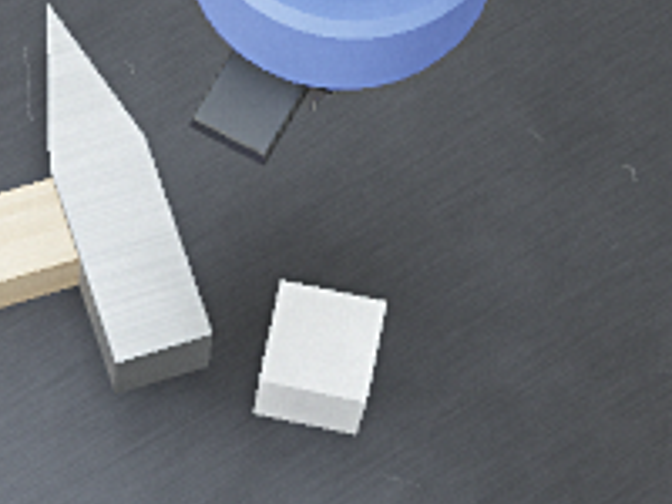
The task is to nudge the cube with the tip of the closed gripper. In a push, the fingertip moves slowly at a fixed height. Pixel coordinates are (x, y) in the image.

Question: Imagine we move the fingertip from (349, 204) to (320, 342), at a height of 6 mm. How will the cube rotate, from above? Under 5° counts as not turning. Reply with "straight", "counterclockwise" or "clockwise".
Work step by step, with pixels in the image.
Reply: In the image, it goes mostly down.
The center of mass is at (318, 358). Projected to the push's height, it's at (316, 368).
The push's line passes through the center of mass.
Pushing down, through the center of mass, slides it with almost no turn.
Answer: straight
